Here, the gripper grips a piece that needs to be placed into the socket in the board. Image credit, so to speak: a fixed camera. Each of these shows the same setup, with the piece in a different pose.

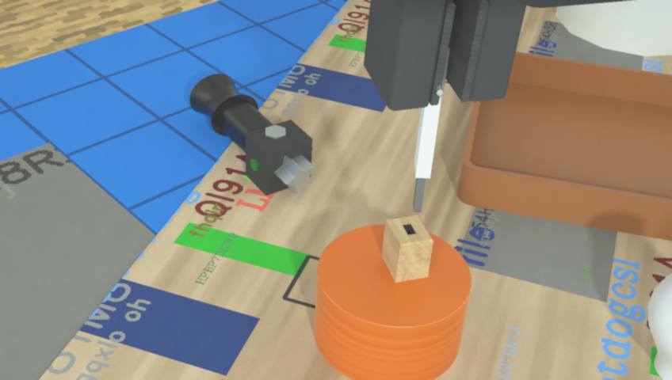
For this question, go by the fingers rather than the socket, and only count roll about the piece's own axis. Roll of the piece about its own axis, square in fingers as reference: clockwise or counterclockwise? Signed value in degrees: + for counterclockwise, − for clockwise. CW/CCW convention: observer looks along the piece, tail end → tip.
-19
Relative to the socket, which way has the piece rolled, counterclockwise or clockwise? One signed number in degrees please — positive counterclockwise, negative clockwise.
-19
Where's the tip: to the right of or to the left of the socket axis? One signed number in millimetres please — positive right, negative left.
1.3
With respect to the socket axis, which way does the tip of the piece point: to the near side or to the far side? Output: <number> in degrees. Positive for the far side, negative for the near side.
0
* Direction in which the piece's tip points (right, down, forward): [-0.05, 0.80, 0.59]

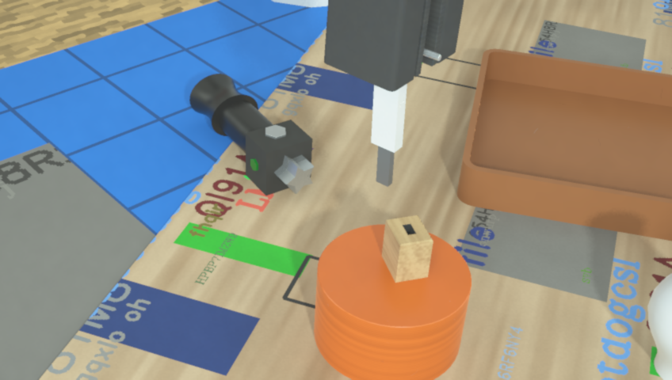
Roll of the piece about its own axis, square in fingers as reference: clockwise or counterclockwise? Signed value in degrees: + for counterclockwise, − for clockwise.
0
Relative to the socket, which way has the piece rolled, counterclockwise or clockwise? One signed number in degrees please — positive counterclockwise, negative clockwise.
36
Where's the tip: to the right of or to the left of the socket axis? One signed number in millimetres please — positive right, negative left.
-8.3
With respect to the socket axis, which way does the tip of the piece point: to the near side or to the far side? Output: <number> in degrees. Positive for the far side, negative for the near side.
1
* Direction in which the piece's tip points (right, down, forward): [-0.02, 0.80, 0.60]

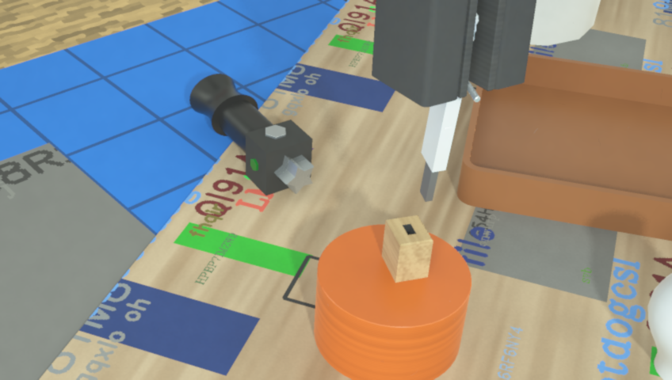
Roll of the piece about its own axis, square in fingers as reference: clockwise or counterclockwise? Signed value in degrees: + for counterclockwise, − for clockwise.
-14
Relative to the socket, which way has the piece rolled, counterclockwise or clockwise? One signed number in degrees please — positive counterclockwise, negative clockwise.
1
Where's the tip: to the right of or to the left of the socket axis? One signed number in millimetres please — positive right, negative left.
3.2
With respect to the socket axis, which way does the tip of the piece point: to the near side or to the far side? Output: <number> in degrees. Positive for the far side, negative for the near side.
8
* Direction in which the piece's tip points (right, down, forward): [-0.08, 0.71, 0.70]

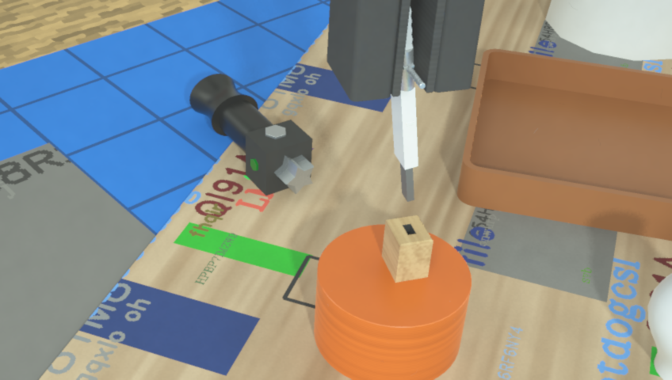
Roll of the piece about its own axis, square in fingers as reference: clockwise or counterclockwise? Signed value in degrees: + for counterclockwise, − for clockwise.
1
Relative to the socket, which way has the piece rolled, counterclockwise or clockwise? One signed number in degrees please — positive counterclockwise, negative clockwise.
1
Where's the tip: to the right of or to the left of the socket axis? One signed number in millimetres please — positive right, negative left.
-1.5
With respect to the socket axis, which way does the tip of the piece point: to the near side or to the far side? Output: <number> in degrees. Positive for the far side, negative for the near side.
4
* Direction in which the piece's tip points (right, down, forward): [0.09, 0.77, 0.63]

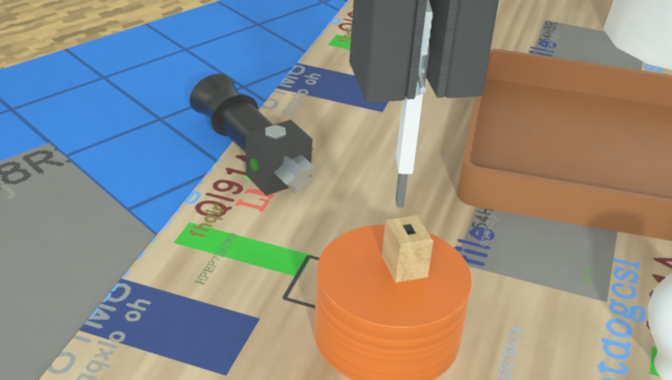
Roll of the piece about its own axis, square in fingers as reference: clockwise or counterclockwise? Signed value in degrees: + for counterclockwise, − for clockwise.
-9
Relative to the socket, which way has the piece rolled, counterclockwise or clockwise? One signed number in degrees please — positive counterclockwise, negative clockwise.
-15
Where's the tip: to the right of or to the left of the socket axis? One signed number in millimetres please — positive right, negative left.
-3.5
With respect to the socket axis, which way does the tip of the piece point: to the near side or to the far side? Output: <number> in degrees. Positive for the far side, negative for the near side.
0
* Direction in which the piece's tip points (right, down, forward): [-0.05, 0.80, 0.60]

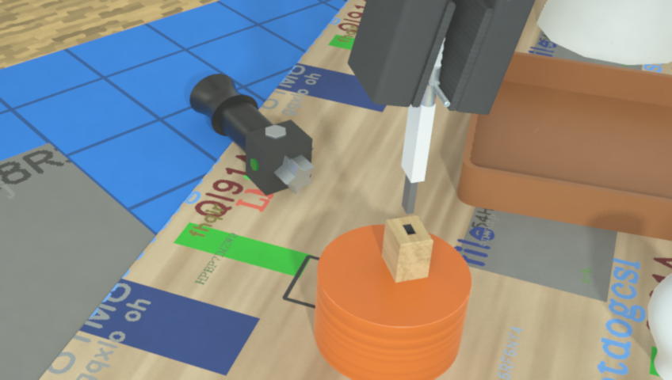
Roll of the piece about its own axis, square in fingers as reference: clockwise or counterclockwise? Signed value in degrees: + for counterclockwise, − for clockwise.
1
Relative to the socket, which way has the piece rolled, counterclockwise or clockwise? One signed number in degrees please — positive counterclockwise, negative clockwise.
0
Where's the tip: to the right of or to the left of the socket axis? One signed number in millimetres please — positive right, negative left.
-1.2
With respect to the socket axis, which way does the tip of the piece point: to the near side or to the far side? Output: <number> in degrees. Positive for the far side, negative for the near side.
3
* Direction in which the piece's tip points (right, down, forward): [-0.06, 0.77, 0.63]

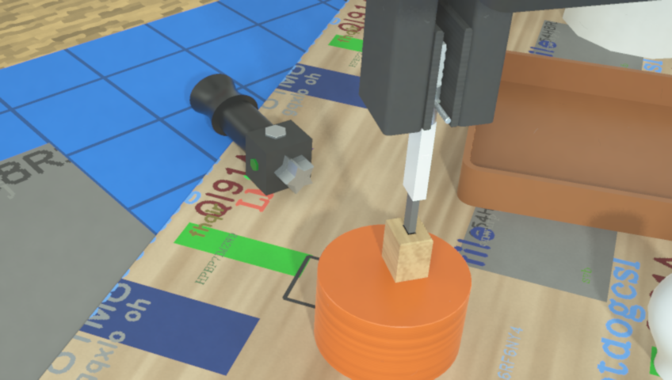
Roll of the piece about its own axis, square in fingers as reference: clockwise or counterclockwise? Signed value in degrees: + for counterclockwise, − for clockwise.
0
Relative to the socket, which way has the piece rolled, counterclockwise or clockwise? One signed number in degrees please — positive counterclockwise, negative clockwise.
0
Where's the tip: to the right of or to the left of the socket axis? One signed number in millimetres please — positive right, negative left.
0.0
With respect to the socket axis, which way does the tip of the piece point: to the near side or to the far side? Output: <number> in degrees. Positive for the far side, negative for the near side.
0
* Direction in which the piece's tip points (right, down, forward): [-0.05, 0.80, 0.59]

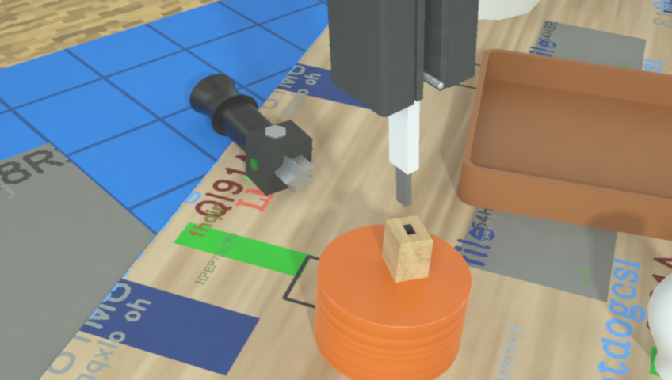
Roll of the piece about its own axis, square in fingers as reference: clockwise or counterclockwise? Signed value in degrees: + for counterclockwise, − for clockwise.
0
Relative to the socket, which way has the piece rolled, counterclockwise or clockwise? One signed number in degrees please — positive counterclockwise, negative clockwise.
19
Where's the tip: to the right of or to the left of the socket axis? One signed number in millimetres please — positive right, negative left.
-2.4
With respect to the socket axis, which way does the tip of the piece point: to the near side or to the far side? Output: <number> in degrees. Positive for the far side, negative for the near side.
3
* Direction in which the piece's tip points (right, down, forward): [0.05, 0.78, 0.62]
